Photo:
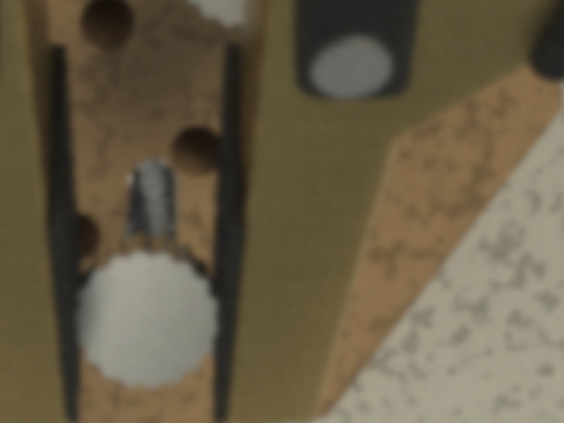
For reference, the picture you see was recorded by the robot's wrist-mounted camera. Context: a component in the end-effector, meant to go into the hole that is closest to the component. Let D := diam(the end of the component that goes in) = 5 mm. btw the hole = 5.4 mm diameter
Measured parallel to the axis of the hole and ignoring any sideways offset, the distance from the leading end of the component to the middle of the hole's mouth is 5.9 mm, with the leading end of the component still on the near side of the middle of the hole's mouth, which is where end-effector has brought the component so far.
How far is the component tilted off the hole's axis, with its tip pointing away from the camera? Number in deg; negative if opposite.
0
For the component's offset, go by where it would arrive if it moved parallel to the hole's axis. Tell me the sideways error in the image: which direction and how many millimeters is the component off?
Left, 4 mm
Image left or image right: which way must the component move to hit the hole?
Image right
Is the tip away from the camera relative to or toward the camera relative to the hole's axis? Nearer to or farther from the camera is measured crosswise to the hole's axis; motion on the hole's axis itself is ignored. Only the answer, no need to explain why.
Away
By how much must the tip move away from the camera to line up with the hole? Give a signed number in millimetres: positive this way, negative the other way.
-1
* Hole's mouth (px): [197, 151]
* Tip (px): [154, 182]
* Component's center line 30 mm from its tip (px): [147, 301]
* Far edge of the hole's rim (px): [196, 178]
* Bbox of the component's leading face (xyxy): [130, 158, 178, 206]
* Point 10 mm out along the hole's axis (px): [197, 185]
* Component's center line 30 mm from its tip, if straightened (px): [147, 301]
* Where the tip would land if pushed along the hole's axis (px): [155, 163]
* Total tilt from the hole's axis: 0°
